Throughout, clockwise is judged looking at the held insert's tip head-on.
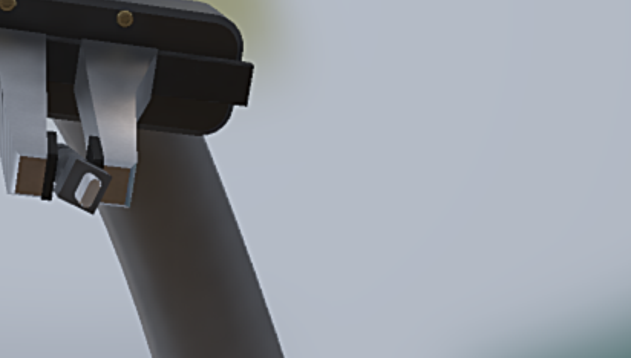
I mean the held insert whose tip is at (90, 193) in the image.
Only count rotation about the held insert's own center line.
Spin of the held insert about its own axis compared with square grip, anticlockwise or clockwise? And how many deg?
clockwise, 20°
